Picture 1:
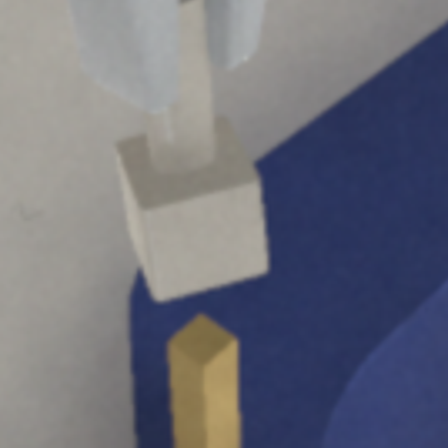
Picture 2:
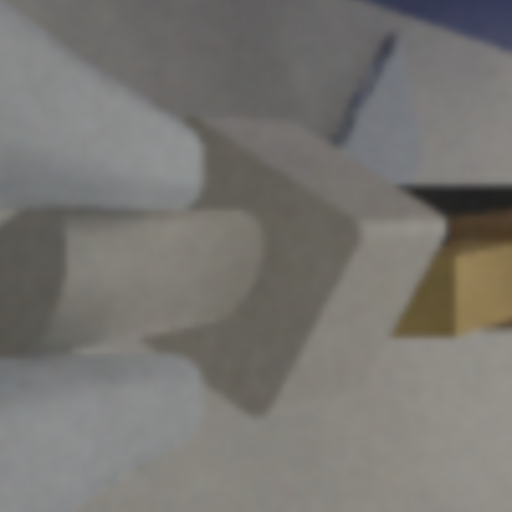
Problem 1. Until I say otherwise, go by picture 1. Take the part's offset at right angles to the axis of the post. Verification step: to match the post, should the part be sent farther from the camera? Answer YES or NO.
NO
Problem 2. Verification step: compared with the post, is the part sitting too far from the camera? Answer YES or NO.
YES
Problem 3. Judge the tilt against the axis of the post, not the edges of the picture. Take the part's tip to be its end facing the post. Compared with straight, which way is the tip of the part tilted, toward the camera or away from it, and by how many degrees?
Toward the camera, 5°
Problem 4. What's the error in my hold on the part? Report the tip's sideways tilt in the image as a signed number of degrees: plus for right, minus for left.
4°
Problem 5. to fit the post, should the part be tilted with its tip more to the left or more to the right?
left
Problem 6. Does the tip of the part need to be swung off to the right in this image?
No.
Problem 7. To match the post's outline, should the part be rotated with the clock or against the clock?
against
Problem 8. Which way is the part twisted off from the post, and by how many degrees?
Clockwise, 31°
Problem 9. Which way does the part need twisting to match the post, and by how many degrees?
Counterclockwise, 31°
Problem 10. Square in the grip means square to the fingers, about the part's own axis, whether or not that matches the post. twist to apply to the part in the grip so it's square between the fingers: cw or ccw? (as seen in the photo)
ccw
